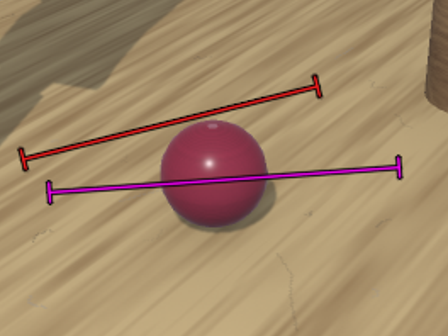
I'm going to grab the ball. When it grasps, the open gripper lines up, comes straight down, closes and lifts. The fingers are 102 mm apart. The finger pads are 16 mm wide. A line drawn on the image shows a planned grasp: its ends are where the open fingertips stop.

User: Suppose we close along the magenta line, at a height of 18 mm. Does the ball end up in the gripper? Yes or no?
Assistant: Yes
